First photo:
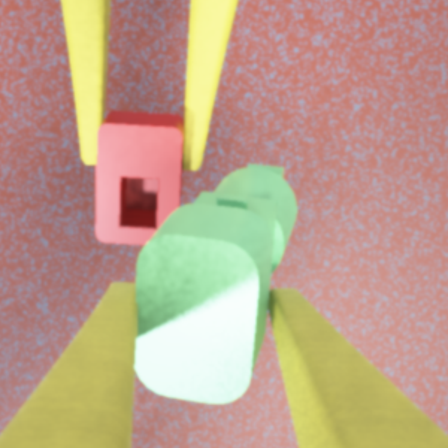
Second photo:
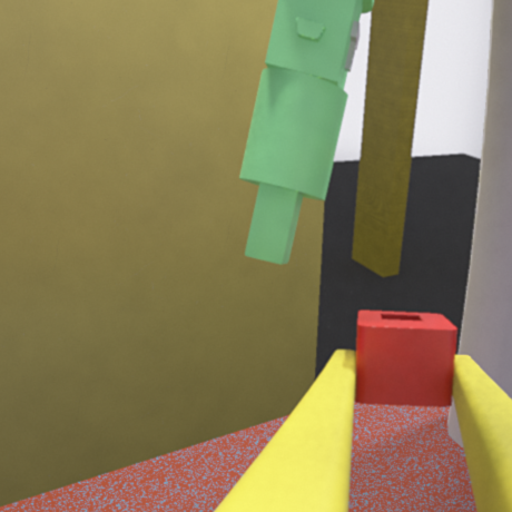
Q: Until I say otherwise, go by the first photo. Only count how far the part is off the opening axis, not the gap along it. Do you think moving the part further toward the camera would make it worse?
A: Yes
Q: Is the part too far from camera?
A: No
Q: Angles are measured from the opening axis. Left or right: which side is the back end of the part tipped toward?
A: Left
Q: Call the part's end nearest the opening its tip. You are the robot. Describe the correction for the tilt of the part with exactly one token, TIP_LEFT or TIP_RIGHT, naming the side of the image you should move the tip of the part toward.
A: TIP_LEFT
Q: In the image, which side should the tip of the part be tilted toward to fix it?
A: Left
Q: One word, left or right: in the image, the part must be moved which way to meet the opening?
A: left
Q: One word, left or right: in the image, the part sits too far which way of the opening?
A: right
